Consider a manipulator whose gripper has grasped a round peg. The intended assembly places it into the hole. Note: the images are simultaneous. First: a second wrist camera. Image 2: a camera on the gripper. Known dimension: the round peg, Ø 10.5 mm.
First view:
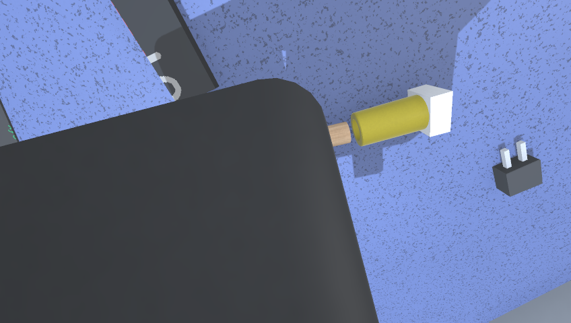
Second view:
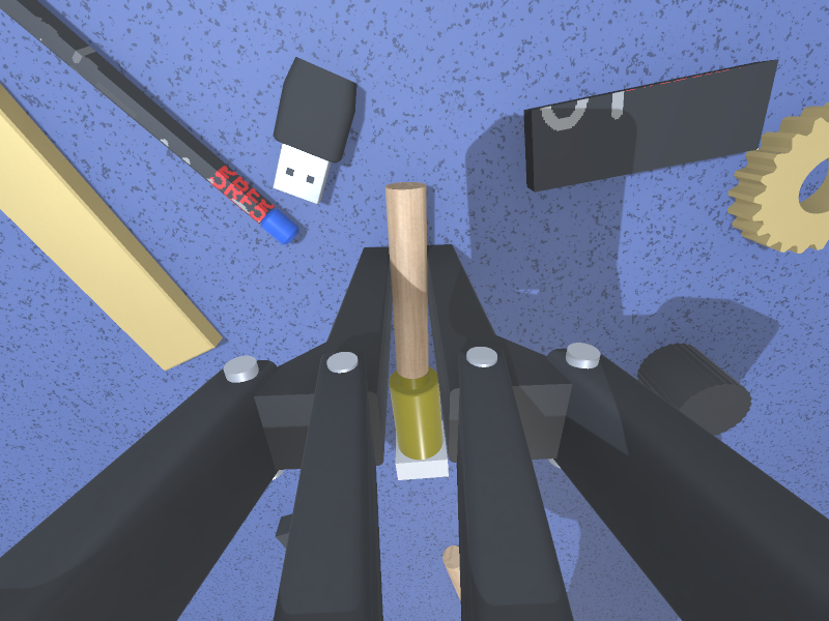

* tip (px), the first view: [347, 132]
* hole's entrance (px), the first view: [356, 130]
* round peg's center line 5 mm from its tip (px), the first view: [337, 134]
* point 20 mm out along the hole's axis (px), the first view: [315, 141]
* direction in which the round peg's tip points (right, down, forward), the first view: [0.97, -0.22, -0.09]
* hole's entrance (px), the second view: [413, 378]
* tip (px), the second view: [412, 368]
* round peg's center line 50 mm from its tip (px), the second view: [406, 217]
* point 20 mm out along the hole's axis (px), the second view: [408, 327]
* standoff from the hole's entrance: 4.0 mm
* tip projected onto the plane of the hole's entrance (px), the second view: [413, 378]
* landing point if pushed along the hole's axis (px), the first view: [355, 129]
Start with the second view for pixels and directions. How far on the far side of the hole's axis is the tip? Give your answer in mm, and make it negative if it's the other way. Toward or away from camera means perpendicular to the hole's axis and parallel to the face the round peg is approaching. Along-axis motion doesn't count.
0.2
